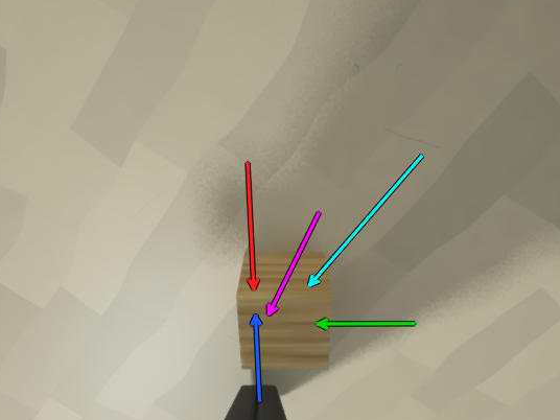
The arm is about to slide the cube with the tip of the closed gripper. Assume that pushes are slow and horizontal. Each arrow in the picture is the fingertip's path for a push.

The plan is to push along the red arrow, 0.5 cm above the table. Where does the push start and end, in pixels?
From [247, 163] to [253, 288]

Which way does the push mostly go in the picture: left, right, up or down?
down

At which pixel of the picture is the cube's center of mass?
[284, 307]

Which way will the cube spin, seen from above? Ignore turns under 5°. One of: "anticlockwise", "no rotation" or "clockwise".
anticlockwise
